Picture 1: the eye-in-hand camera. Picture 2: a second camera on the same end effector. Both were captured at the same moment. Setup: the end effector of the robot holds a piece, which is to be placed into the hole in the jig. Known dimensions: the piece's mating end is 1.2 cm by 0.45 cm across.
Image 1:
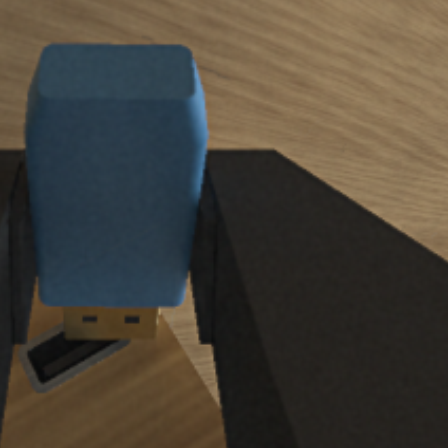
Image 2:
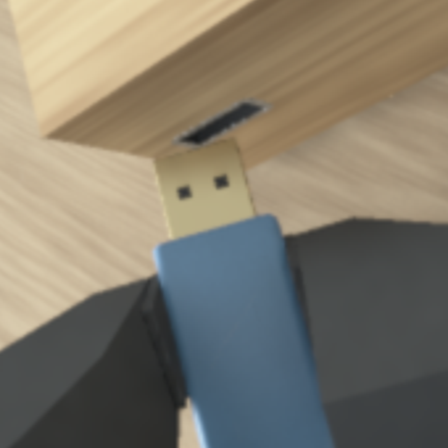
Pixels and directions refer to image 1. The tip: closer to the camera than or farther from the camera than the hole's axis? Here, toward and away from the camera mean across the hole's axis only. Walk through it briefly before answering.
Image 1: tip at x=110, y=323, hole at x=75, y=344
Image 2: tip at x=195, y=153, hole at x=221, y=124
Let g be the gap along the axis, d the offset away from image 1's camera, and s the offset to the right in image 1
s ≈ 4.7 mm
In image 1 it looks 2.1 mm out along the axis: 0.38 g + 0.92 d - 0.05 s = 2.1
In image 2 it looks 2.8 mm out along the axis: 0.93 g + 0.37 d + 0.04 s = 2.8
Solving: g = 2.2 mm, d = 1.6 mm
Answer: Farther
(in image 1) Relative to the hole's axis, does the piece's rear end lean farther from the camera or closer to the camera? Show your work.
Tip at x=110, y=323
30 mm back along its center line: x=113, y=190
If it were straight, that would be at x=109, y=200
The difference has a component of 10.2 px farther from the camera
At about 8.27 px/mm, that's 10.2 / 8.27 = 1.2 mm
Its rear end leans asin(1.2 / 30) = 2° that way, so its tip points closer to the camera
Answer: Farther
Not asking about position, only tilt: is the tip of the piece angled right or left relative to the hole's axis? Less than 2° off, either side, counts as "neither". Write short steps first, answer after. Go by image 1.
Tip at x=110, y=323
30 mm back along its center line: x=113, y=190
If it were straight, that would be at x=109, y=200
The difference has a component of 4.9 px right
At about 9.32 px/mm, that's 4.9 / 9.32 = 0.5 mm
Its rear end leans asin(0.5 / 30) = 1° that way, so its tip points left
Answer: neither
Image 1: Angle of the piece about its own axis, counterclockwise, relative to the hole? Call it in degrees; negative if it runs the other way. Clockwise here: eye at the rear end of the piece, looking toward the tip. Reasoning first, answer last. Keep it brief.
Across its tip, its midline runs from x=64, y=322 to x=156, y=323
Matched to the hole, that would run from x=69, y=345 to x=149, y=301
So it's rolled about 30° clockwise
Answer: -30
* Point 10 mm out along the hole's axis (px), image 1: x=72, y=310
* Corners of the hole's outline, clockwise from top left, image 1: x=25, y=352, x=107, y=306, x=124, y=337, x=41, y=385
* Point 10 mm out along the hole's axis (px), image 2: x=239, y=191
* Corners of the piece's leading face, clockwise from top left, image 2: x=151, y=160, x=234, y=136, x=238, y=145, x=158, y=169
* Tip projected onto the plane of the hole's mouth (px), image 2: x=191, y=138
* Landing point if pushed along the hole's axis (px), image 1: x=110, y=330
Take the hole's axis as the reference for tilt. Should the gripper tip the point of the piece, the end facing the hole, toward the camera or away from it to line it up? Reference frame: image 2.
Away from it
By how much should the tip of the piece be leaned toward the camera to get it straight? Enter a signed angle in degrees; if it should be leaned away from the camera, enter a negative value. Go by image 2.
-2°
